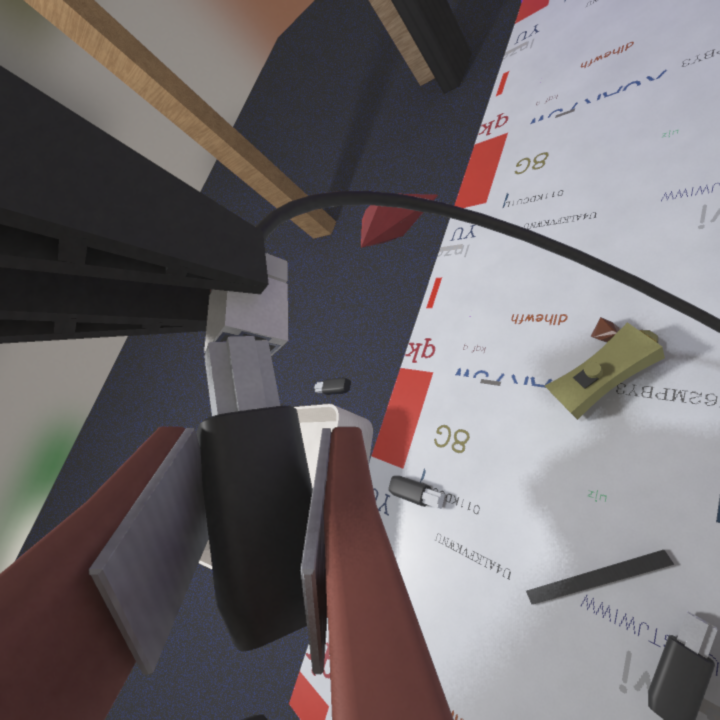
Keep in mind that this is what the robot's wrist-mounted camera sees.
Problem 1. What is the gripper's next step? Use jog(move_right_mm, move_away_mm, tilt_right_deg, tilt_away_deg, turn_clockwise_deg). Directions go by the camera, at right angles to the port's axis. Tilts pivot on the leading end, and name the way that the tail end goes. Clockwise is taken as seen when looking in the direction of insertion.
jog(2.0, 7.7, -11, -4, 11)
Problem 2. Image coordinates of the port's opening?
[245, 346]
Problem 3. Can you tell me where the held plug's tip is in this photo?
[236, 347]
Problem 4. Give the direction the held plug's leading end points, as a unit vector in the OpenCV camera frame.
[-0.24, -0.92, 0.30]
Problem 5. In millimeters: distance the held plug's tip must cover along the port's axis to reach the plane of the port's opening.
4.3 mm
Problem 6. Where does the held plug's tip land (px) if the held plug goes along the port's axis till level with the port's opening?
[237, 329]
